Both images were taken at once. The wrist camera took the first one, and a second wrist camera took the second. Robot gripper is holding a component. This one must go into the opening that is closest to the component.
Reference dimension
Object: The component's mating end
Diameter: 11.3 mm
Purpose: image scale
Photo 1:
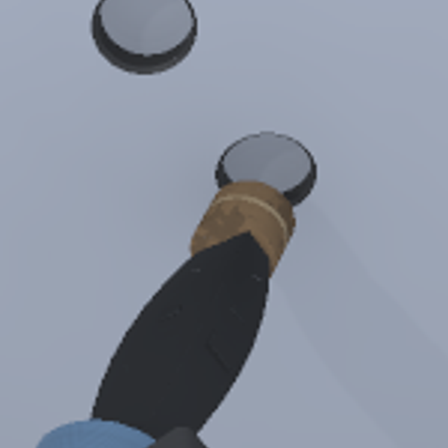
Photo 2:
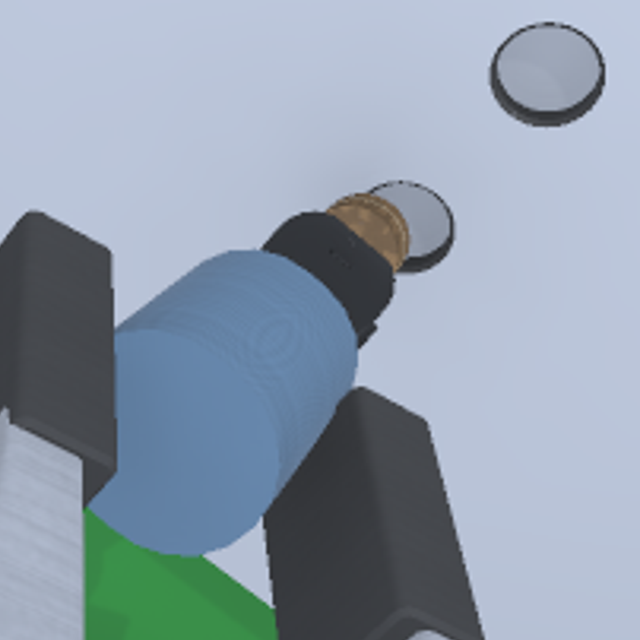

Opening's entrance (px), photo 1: (265,174)
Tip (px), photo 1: (253,214)
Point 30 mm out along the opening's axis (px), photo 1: (249,331)
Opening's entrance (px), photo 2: (402,228)
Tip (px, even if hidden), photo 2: (364,237)
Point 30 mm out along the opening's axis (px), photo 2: (365,346)
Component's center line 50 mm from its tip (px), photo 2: (258,346)
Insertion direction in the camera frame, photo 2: [0.33, -0.45, 0.83]
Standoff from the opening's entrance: 3 mm
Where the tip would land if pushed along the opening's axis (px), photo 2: (368,226)
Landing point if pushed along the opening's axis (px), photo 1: (255,199)
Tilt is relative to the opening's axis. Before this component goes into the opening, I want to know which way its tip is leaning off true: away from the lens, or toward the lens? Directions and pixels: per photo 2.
Away from the lens
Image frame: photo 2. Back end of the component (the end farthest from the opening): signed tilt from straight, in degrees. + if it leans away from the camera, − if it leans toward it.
-12°
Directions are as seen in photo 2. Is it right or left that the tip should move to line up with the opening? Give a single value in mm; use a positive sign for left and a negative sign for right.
-4
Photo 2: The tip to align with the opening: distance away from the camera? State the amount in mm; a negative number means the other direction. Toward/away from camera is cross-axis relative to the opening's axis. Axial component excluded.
-1
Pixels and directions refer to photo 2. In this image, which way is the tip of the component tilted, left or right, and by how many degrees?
Right, 7 degrees
